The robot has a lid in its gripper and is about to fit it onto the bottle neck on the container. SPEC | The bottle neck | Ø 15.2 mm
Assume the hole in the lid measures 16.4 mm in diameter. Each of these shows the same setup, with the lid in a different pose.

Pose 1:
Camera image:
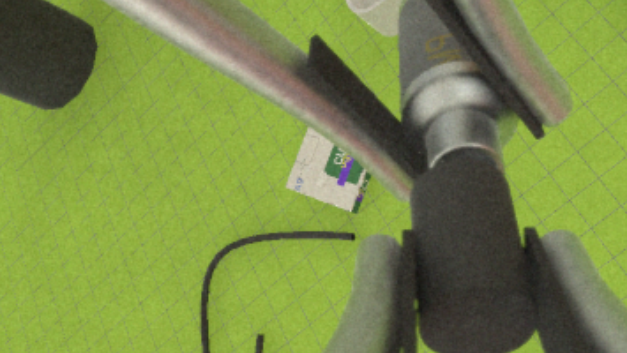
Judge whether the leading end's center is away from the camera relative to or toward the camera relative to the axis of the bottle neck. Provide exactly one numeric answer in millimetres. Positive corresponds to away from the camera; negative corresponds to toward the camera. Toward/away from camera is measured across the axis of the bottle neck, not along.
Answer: -1
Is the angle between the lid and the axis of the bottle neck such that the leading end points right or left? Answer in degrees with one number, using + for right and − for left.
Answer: -1
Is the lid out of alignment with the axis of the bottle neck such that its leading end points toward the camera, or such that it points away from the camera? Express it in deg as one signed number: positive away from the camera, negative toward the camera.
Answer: 1
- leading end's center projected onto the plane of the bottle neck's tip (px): [456, 172]

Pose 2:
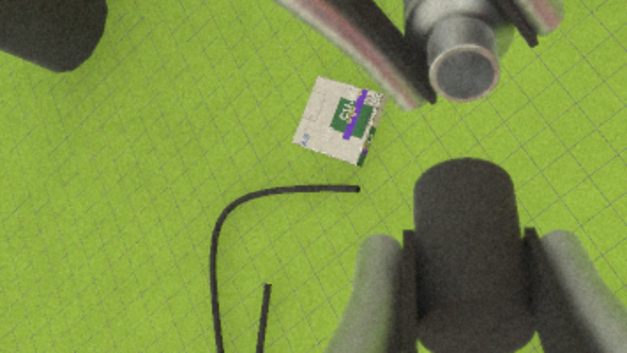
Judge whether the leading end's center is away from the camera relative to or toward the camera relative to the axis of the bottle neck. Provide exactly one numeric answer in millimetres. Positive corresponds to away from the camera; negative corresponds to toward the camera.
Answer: 6
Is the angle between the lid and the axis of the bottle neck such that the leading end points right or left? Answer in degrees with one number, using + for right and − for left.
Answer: 0
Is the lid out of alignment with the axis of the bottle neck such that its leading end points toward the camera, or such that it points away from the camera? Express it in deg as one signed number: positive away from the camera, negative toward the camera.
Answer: -3
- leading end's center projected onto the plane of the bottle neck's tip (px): [453, 98]

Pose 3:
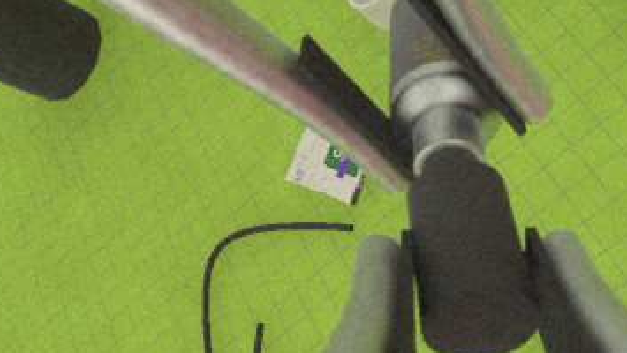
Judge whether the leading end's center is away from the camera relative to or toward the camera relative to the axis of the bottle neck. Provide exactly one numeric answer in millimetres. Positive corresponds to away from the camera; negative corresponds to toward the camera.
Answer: -4
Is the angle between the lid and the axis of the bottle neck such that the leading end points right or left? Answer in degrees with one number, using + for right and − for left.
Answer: -4
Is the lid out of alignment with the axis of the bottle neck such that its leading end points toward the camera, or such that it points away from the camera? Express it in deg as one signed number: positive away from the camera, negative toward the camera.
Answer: 1
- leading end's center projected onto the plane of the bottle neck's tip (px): [452, 153]

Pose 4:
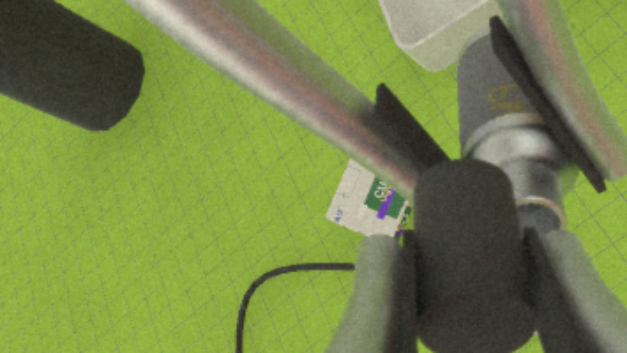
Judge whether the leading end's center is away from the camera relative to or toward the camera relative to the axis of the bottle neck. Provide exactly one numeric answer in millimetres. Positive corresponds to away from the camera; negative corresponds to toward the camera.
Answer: -11
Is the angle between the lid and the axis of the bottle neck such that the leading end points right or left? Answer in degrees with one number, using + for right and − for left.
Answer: -2
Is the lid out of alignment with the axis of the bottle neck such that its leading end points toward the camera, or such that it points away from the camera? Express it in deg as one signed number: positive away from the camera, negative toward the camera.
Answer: -3
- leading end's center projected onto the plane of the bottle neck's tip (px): [462, 191]

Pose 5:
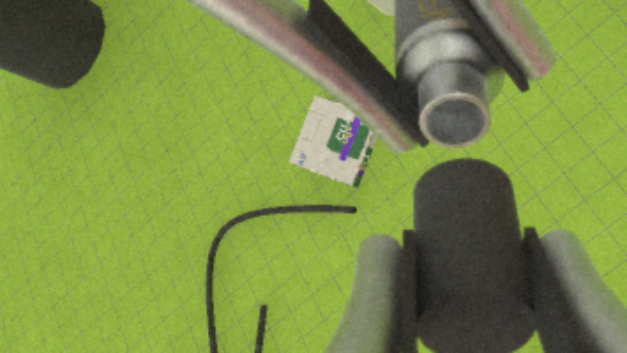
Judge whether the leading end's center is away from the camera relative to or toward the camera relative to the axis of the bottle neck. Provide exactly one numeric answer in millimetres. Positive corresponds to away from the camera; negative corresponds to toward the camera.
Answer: 0
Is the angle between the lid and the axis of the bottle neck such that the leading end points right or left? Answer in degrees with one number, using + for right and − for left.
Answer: 0
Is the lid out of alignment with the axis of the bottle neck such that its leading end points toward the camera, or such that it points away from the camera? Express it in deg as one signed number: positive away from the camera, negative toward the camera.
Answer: 0
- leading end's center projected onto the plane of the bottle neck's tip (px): [455, 122]

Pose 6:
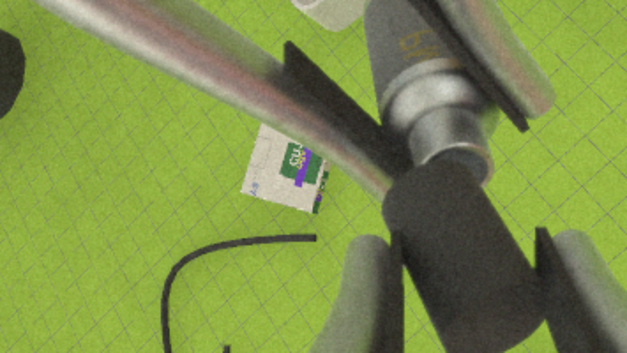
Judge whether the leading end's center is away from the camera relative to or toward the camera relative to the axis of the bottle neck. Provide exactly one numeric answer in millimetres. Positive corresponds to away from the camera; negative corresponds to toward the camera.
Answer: 0
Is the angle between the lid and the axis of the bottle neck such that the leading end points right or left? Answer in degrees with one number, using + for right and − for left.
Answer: -12
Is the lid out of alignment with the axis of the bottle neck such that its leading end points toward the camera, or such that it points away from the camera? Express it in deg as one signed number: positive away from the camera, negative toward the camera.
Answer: -3
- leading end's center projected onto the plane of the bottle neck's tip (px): [425, 181]

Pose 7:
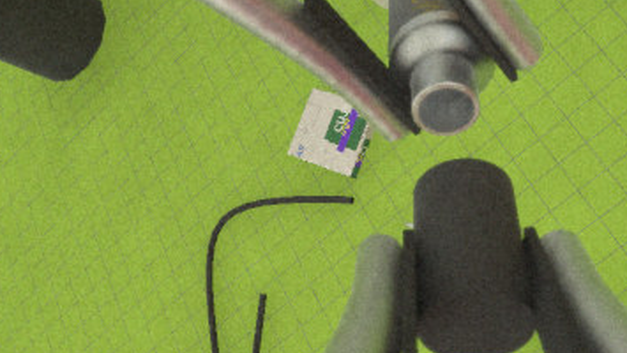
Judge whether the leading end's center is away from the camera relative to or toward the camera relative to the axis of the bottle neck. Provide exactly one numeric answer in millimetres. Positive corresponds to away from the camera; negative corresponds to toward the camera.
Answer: -2
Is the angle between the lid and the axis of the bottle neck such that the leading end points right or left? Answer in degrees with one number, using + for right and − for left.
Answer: 0
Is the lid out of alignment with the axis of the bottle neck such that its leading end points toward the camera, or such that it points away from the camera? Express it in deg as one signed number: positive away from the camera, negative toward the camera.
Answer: 0
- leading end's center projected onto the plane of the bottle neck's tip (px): [453, 103]

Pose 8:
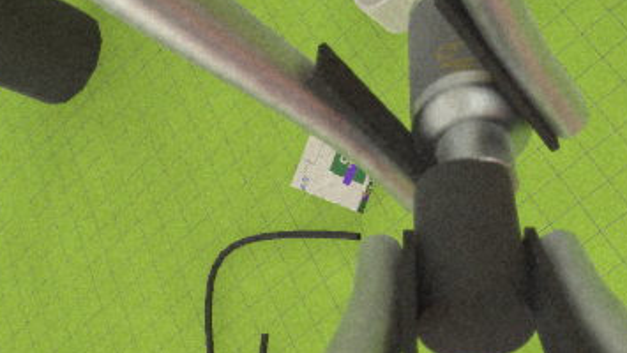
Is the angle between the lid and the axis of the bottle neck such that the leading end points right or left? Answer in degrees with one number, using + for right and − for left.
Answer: 0
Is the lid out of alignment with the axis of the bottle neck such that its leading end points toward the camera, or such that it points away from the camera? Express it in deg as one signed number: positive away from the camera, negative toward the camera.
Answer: 0
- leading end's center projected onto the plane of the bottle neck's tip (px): [462, 189]
